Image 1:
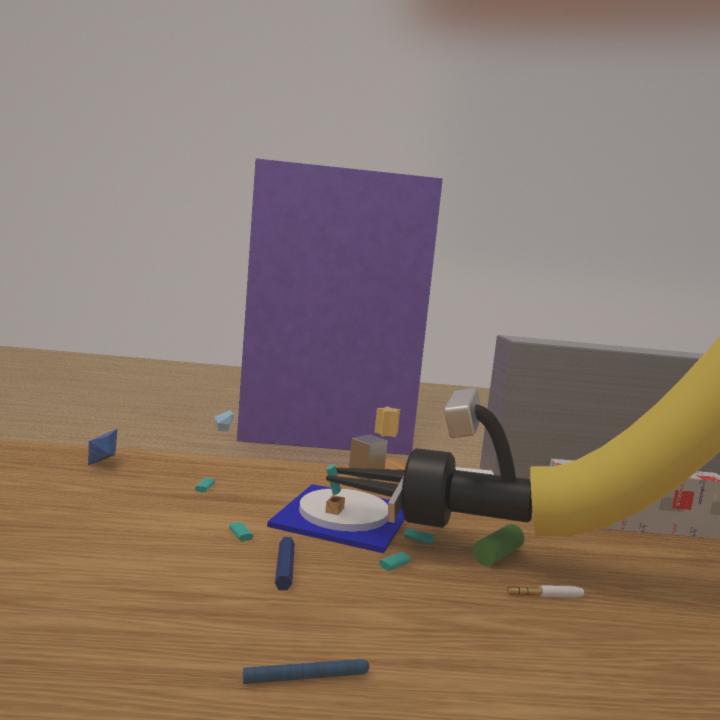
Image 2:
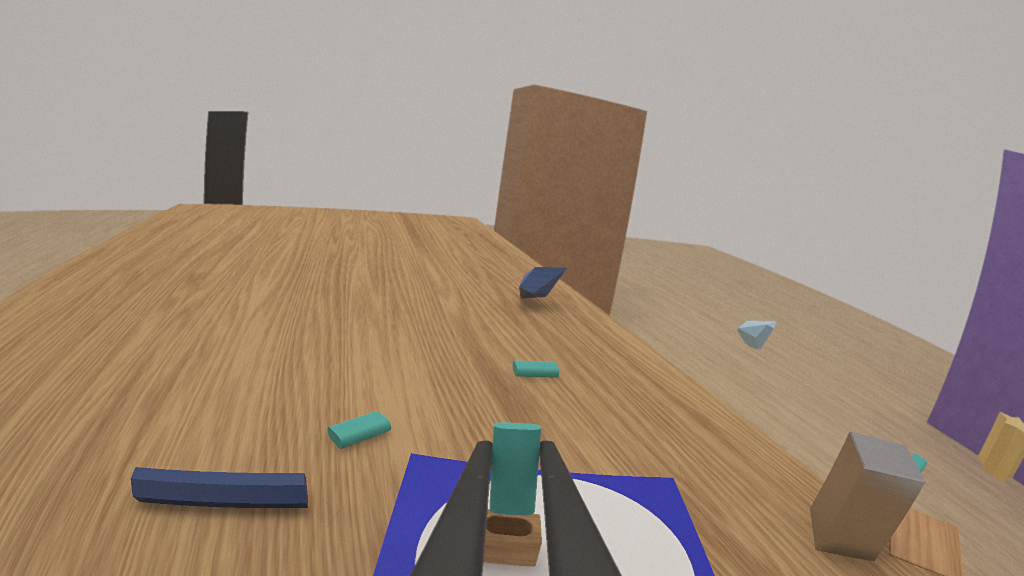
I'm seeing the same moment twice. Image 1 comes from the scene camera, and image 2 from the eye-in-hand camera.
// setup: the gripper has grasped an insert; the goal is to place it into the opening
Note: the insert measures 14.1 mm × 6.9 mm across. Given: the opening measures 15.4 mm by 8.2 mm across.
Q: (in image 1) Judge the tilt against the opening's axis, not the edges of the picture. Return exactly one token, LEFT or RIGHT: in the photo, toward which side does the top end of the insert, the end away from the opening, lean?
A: LEFT
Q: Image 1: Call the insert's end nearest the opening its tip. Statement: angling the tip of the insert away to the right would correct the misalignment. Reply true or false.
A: false
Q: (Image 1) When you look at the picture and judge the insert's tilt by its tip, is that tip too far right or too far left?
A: The tip is too far right.
